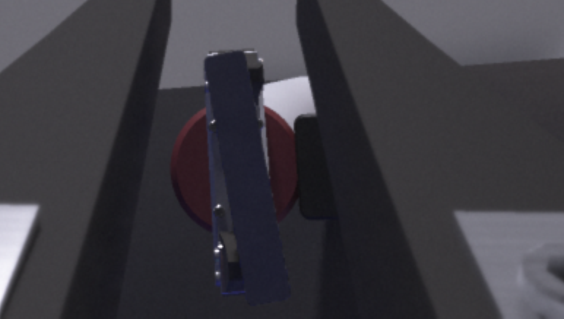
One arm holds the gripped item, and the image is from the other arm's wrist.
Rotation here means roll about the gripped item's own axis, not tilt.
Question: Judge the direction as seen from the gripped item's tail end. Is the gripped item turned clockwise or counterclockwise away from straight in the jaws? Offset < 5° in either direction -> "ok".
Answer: Clockwise
